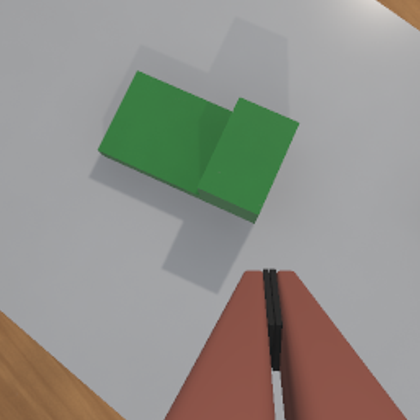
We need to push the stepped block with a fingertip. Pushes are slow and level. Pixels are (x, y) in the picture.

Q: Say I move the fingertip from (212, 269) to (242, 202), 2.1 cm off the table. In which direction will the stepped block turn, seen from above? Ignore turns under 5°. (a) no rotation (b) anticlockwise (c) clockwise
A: b

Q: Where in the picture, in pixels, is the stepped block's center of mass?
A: (215, 152)

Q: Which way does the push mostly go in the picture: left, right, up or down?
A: up
